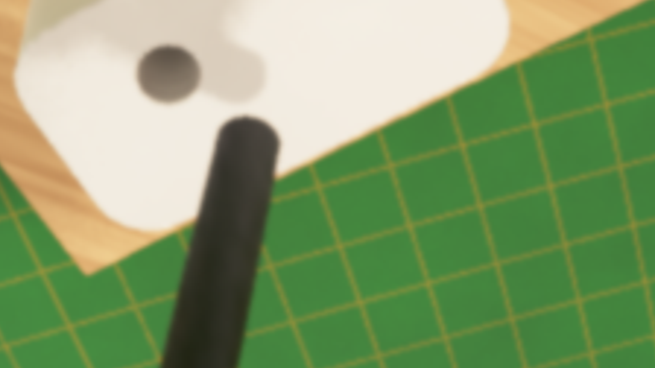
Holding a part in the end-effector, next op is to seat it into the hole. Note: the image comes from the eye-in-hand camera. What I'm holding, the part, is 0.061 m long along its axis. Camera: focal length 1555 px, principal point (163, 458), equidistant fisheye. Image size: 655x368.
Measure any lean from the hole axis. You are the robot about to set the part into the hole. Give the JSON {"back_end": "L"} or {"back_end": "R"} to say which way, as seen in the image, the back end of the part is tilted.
{"back_end": "L"}

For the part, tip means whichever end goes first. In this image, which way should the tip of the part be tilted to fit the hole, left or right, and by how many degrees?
Left, 10 degrees

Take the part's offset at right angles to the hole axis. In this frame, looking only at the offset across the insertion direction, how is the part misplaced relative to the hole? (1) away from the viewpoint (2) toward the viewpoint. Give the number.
1

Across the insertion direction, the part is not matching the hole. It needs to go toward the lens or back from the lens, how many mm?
Toward the lens, 3.5 mm.

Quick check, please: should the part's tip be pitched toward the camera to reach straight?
No

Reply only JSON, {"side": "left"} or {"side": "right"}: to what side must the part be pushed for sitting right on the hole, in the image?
{"side": "left"}

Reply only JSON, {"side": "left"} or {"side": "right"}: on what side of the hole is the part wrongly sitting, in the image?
{"side": "right"}
